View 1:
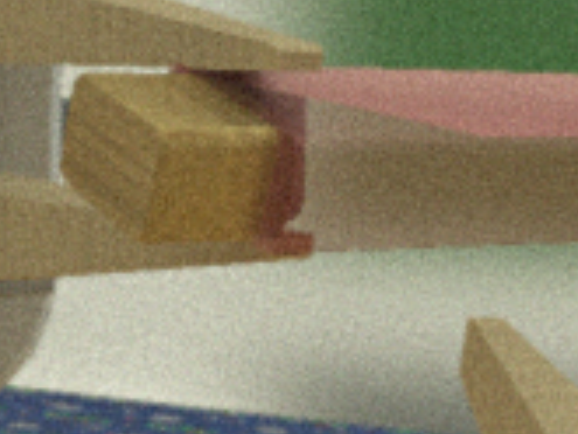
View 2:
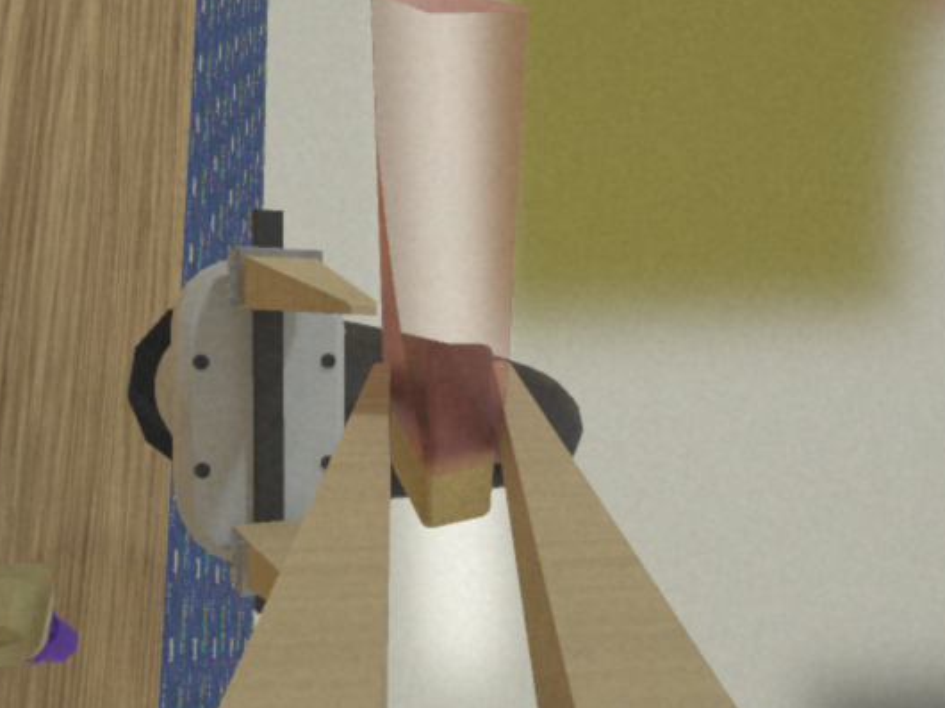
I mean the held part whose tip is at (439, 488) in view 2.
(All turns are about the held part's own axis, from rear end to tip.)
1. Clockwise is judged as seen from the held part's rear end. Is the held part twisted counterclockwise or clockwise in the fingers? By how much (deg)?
17° counterclockwise
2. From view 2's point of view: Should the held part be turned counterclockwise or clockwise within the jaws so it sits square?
clockwise
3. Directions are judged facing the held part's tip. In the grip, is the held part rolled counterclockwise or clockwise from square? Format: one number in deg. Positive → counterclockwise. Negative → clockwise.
-17
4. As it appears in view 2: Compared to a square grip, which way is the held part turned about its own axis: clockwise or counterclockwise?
counterclockwise
